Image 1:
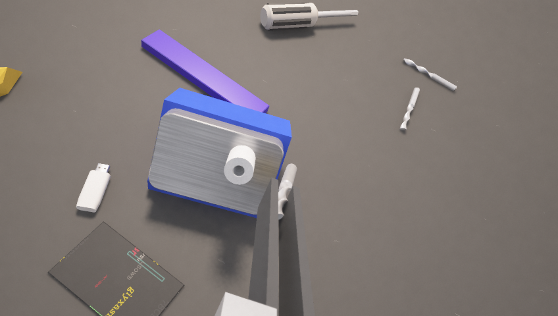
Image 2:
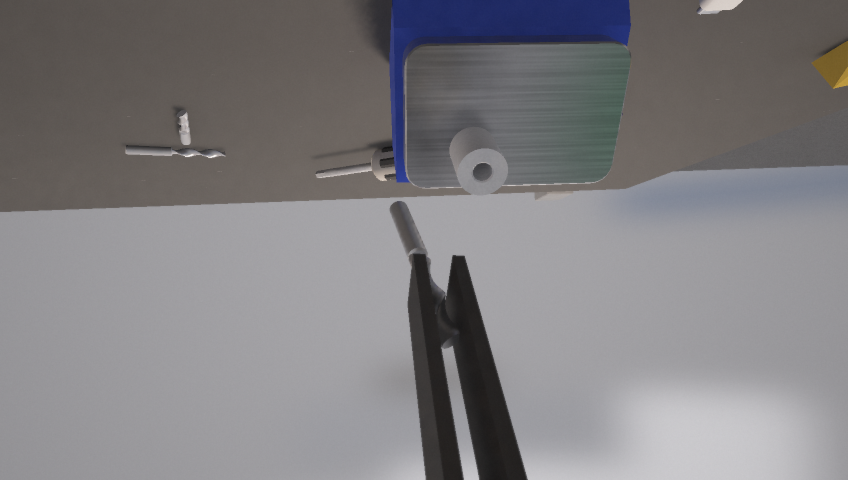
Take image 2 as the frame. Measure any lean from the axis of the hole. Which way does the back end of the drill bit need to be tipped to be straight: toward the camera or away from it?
The back end needs to be tipped toward the camera.
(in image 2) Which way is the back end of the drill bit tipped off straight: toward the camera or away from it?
The back end is tipped away from the camera.
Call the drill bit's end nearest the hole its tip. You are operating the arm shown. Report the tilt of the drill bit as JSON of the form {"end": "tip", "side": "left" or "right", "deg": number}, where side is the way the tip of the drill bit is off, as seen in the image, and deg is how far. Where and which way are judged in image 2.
{"end": "tip", "side": "left", "deg": 8}
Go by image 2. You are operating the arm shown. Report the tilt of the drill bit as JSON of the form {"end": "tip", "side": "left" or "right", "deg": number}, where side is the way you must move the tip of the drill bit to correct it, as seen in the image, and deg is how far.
{"end": "tip", "side": "right", "deg": 8}
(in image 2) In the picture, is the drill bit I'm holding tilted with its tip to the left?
Yes
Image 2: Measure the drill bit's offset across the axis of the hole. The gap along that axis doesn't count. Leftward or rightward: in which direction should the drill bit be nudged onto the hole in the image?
Rightward
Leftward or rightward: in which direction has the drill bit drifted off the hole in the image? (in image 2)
Leftward
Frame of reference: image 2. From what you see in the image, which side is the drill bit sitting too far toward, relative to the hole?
The left
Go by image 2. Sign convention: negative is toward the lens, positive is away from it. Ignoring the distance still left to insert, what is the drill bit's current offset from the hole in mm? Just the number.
3.8
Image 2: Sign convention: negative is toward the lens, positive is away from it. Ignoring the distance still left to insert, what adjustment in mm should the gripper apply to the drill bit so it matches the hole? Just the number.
-3.8
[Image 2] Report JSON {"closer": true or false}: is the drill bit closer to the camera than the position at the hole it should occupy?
{"closer": false}
